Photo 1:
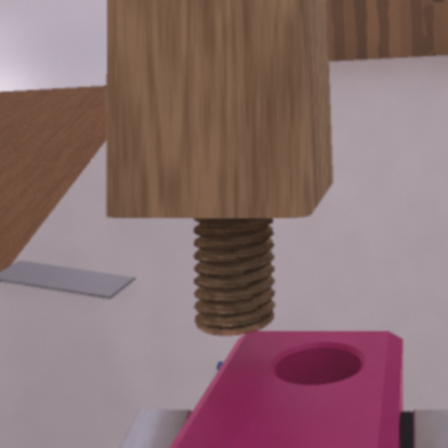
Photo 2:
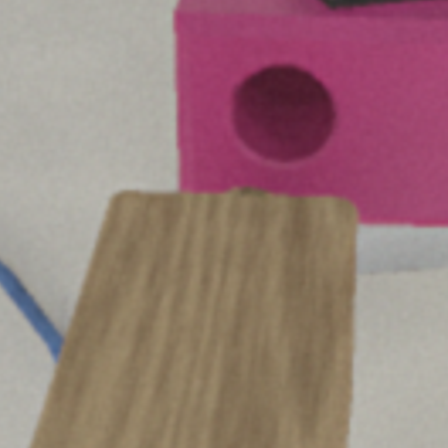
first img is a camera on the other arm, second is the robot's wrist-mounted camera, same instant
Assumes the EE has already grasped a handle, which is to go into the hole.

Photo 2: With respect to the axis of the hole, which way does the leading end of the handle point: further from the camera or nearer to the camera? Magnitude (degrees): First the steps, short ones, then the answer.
If it were straight, the handle would be seen about 27° from end-on
It's seen about 27° from end-on
Its back end leans 27 - 27 = 0°
=> 0°
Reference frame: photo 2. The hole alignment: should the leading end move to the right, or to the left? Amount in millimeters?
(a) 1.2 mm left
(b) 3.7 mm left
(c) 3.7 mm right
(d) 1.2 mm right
d
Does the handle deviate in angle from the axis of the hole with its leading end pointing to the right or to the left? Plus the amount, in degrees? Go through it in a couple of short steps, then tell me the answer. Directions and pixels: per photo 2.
Leading end at (249, 228)
30 mm back along its center line: (217, 383)
If it were straight, that would be at (217, 383)
The difference has a component of 0.0 px to the left
At about 11.75 px/mm, that's 0.0 / 11.75 = 0.0 mm
Its back end leans asin(0.0 / 30) = 0° that way
=> 0°
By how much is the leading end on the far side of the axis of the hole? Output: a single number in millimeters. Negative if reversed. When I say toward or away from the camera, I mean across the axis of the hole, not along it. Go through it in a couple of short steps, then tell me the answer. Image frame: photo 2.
Photo 2: leading end at (249, 228), hole at (283, 116)
Photo 1: leading end at (235, 321), hole at (318, 362)
Let g be the gap along the axis, d the offset away from photo 2's camera, and s the offset to the right in photo 2
s ≈ -1.2 mm
In photo 2 it looks 11.9 mm out along the axis: 0.38 g + 0.92 d + 0.01 s = 11.9
In photo 1 it looks 5.5 mm out along the axis: 0.91 g + 0.13 d - 0.4 s = 5.5
Solving: g = 3.9 mm, d = 11.3 mm
=> +11.3
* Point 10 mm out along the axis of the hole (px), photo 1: (317, 281)
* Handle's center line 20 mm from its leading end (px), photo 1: (232, 164)
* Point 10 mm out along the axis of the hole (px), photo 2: (275, 155)
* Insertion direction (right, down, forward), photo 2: [0.03, -0.45, 0.89]
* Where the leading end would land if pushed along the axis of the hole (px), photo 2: (252, 212)
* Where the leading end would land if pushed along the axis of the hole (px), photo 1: (236, 350)
